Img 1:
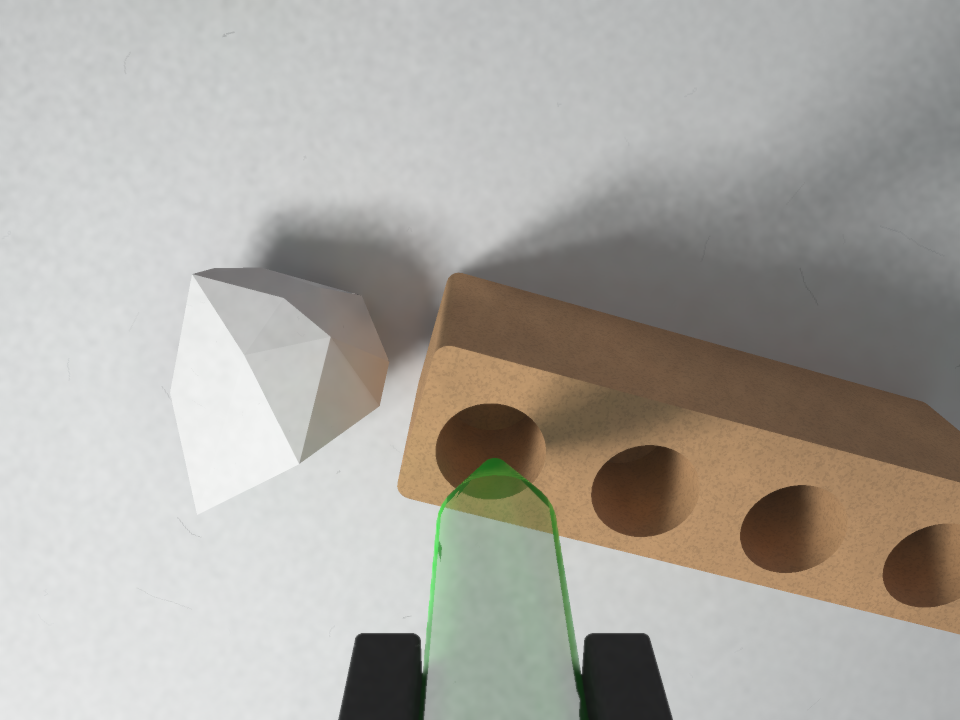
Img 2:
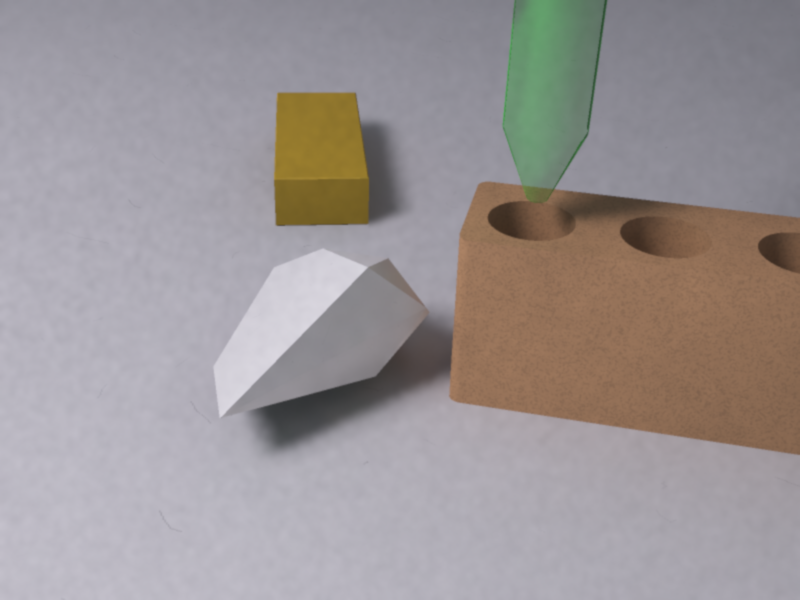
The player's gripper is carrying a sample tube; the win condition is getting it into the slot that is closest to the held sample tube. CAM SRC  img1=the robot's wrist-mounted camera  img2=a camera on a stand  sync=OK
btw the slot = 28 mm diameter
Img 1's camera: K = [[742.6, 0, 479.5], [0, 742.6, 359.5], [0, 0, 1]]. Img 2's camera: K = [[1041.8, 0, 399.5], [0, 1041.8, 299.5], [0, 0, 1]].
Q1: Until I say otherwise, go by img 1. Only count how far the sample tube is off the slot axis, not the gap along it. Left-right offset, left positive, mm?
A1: -0.9 mm
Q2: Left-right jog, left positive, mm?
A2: 0.9 mm
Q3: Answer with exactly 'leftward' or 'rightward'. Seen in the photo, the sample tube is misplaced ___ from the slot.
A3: rightward
